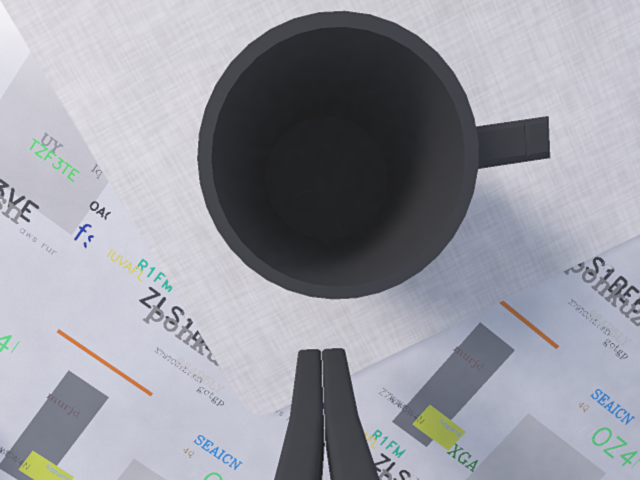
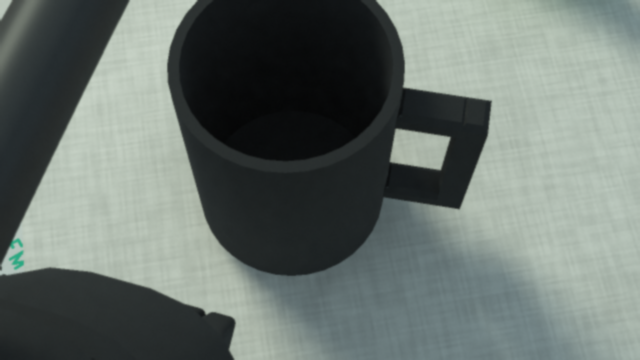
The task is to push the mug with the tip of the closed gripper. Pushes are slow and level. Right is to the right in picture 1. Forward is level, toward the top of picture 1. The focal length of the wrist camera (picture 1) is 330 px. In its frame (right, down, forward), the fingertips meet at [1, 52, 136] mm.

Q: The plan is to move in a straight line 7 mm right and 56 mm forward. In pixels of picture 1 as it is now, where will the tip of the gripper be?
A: [339, 231]

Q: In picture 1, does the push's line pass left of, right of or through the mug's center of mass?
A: Through it

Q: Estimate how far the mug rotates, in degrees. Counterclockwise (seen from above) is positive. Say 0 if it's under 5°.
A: 0

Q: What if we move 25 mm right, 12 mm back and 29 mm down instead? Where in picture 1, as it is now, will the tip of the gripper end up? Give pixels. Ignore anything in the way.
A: [371, 358]

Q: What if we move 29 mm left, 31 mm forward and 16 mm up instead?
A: [241, 306]
